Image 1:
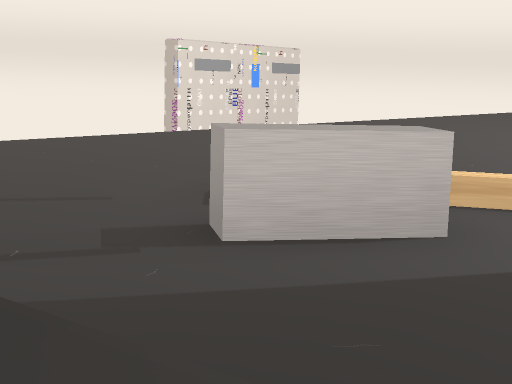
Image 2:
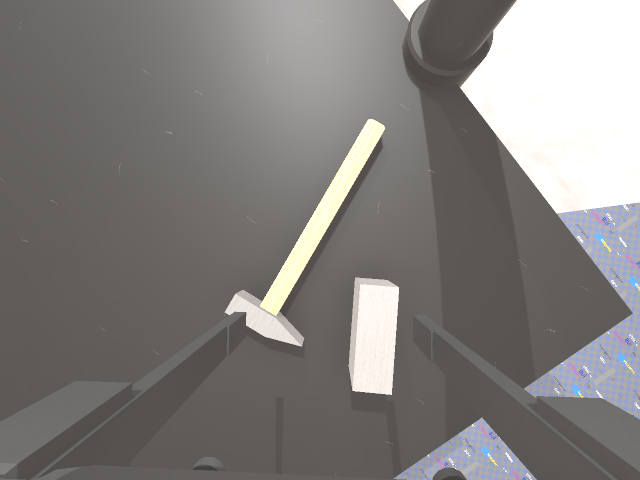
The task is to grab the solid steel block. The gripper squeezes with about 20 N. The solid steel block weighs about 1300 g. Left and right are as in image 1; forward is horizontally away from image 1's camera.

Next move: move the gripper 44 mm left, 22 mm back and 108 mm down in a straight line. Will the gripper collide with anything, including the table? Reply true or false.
true
